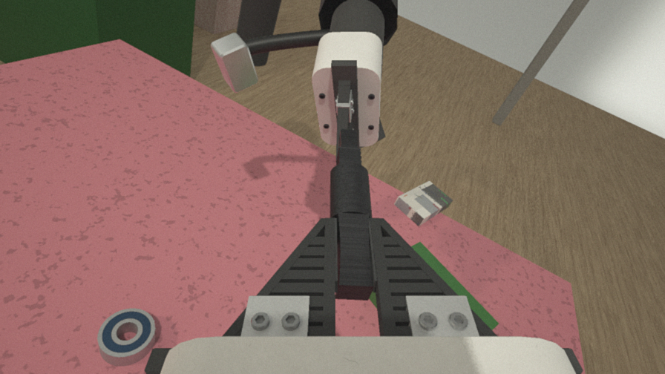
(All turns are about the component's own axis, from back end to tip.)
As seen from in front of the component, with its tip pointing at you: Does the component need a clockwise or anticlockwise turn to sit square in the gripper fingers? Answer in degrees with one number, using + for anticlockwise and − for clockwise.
-6.6
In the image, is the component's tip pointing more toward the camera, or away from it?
Away
